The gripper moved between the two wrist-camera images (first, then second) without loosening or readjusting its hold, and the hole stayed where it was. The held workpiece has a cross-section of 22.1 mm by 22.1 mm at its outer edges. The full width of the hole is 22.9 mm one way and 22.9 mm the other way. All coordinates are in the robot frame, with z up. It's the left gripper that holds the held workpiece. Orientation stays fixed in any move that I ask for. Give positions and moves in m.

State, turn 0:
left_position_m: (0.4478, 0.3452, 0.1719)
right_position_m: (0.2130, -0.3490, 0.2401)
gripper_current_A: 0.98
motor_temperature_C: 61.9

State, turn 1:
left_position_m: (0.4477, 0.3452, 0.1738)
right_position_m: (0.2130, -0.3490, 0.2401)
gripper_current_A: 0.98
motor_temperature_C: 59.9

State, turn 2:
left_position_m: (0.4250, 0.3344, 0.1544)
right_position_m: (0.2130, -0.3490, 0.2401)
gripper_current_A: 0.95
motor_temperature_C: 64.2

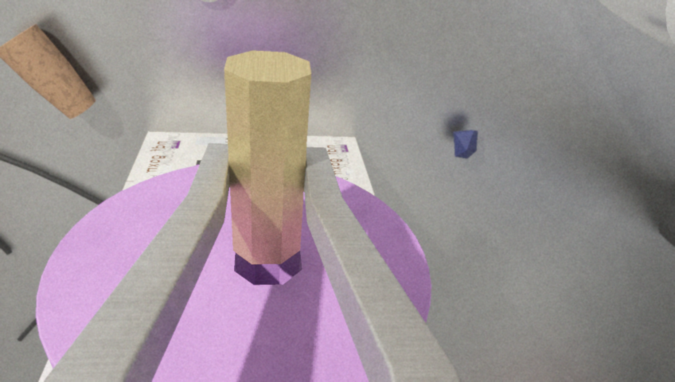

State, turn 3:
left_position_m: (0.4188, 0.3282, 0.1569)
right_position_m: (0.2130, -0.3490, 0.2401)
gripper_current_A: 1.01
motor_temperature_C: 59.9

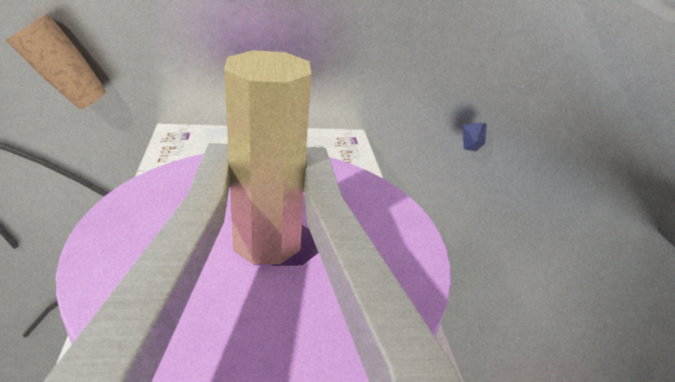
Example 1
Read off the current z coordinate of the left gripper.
0.1569

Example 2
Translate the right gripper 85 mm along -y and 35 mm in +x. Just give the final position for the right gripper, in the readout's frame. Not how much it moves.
(0.2480, -0.4340, 0.2401)
